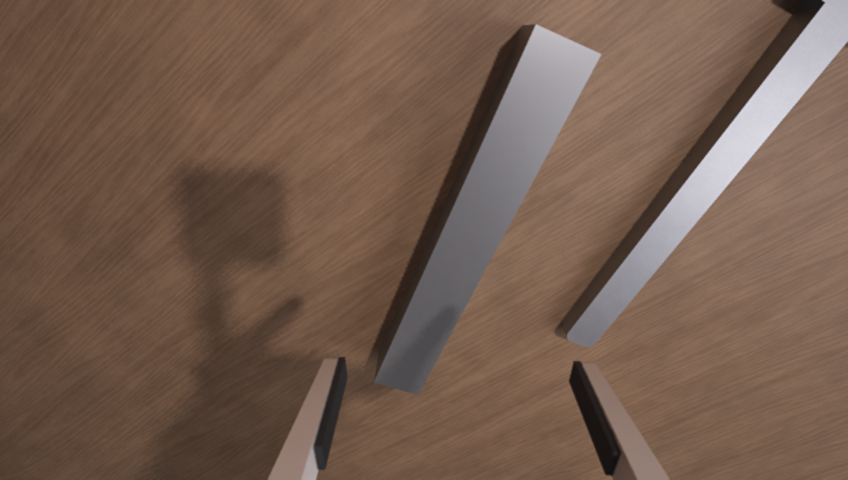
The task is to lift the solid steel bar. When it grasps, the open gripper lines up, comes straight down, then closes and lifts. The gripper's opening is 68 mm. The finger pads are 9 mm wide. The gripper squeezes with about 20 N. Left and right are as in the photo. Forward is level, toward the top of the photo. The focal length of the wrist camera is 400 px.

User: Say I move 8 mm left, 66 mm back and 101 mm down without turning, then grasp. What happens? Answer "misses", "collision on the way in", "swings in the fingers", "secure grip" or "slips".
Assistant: swings in the fingers

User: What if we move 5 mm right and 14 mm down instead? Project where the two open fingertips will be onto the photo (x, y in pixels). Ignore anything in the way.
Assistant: (369, 336) and (572, 339)

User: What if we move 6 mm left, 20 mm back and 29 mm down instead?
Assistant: (350, 349) and (524, 352)
